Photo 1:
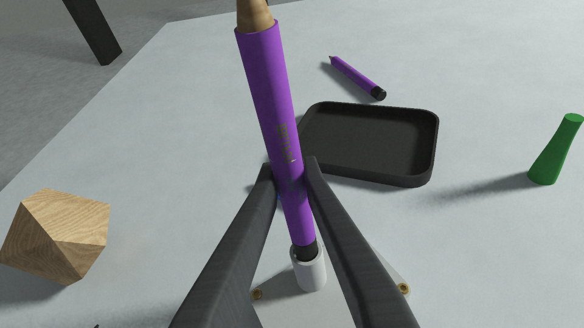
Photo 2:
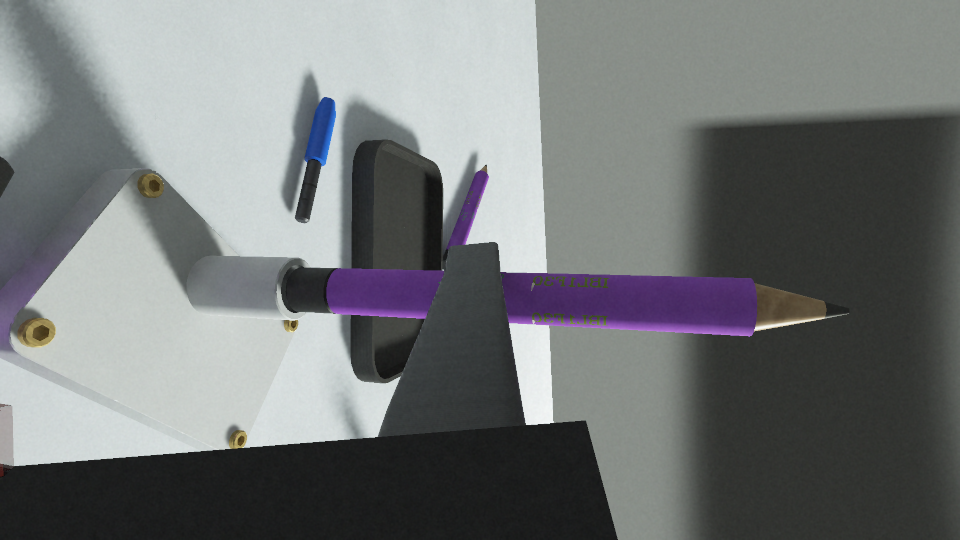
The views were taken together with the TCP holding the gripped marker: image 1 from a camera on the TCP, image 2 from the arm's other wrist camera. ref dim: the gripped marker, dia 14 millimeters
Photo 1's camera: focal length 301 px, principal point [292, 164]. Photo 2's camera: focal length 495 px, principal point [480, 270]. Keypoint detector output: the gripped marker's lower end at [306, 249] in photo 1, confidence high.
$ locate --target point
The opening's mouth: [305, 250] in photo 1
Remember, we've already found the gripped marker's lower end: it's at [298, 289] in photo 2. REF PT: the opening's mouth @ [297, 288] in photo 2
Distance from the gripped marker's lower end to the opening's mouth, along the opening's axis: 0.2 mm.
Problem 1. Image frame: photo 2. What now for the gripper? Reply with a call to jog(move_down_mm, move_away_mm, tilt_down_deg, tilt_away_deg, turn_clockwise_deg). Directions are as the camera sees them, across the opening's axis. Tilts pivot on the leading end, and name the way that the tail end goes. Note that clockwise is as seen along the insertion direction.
jog(-0.1, -0.4, 0, 0, 0)
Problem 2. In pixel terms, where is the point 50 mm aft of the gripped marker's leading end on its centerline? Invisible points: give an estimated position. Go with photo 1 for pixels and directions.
[293, 192]
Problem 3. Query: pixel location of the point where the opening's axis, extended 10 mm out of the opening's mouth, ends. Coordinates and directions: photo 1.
[303, 240]
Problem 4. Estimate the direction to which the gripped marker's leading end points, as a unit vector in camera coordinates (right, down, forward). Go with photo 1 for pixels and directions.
[0.15, 0.74, 0.66]
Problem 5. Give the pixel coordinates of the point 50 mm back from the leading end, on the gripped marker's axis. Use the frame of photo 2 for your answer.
[448, 295]
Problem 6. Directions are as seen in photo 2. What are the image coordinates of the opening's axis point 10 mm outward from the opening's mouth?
[324, 290]
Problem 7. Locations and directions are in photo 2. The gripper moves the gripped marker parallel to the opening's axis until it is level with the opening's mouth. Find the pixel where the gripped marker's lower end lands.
[297, 289]
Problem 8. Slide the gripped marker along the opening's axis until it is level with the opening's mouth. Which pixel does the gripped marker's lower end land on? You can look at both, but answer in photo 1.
[306, 249]
